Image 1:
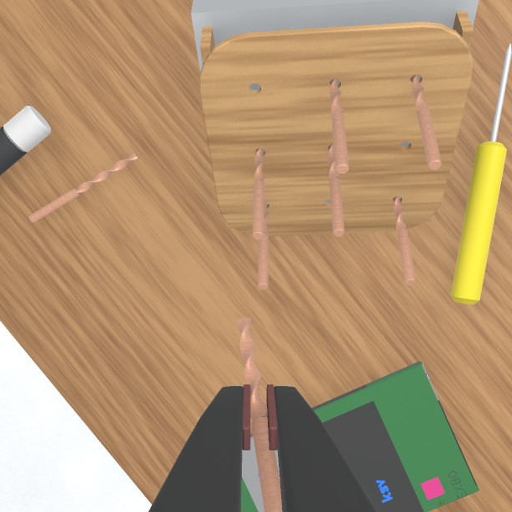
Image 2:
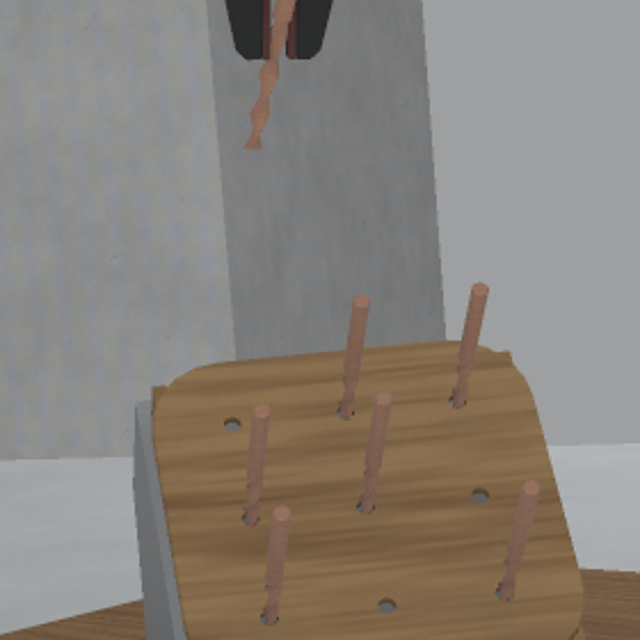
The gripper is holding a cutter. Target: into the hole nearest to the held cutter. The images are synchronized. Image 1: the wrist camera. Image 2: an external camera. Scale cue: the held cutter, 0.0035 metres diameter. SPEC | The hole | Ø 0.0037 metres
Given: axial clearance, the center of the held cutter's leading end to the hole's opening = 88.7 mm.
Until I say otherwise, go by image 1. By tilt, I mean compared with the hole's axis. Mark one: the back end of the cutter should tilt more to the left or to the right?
left
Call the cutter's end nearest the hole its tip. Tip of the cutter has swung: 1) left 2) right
1
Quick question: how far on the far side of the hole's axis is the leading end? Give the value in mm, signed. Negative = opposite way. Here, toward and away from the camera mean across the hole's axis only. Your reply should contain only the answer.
-0.3
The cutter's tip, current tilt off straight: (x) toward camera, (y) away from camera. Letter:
y
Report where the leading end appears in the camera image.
(243, 320)
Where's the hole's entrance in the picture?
(255, 88)
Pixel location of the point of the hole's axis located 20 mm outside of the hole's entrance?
(253, 129)
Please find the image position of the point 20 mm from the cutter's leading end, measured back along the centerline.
(254, 387)
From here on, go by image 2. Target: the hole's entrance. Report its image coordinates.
(232, 424)
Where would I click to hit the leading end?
(252, 147)
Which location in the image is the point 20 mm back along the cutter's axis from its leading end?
(272, 58)
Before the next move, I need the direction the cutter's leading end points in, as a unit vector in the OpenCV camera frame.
[-0.13, 0.70, 0.71]
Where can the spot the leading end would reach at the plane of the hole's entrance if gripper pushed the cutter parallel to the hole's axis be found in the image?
(229, 423)
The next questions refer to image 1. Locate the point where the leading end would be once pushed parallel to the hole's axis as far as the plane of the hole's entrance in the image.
(252, 87)
